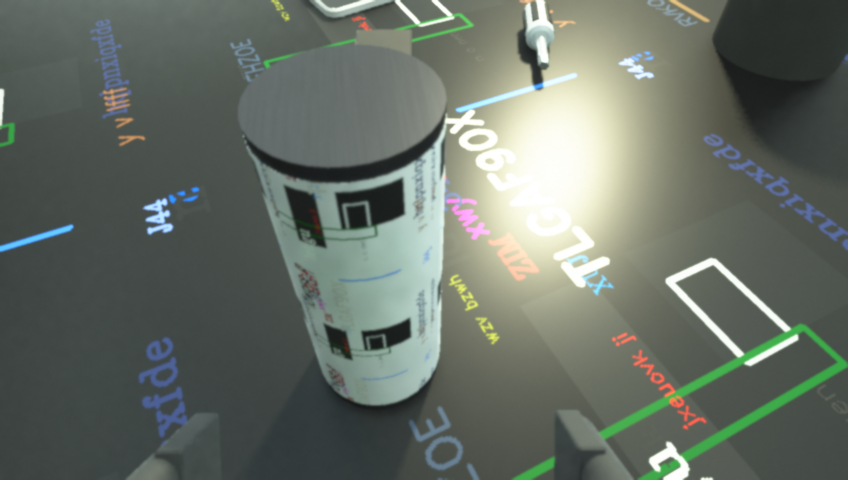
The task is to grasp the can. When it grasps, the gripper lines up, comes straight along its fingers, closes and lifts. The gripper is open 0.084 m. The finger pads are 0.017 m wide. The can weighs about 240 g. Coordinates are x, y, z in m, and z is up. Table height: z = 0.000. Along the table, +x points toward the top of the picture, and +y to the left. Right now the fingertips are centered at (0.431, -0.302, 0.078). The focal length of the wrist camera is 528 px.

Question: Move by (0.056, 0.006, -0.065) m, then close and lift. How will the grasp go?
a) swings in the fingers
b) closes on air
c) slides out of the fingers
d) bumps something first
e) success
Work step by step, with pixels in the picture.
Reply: Open fingertips: (288, 366) and (490, 364)
Their height above the table: 0.013 m
Way in: clear.
The fingers overlap it by 0.027 m from their tips.
Width at the pads: 0.050 m
Once gripped, the pads press on it about 15° from head-on.
Weight: about 240 g
Center of mass: (366, 260)
The pads can hold that.
Answer: e

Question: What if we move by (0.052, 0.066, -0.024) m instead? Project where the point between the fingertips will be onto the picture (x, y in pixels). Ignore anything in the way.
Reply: (210, 321)

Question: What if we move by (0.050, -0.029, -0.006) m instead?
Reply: (484, 297)

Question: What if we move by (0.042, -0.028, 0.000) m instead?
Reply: (485, 309)

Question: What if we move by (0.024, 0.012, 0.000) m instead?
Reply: (348, 360)

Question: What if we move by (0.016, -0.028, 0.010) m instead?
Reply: (495, 370)

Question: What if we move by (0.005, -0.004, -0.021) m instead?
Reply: (406, 457)
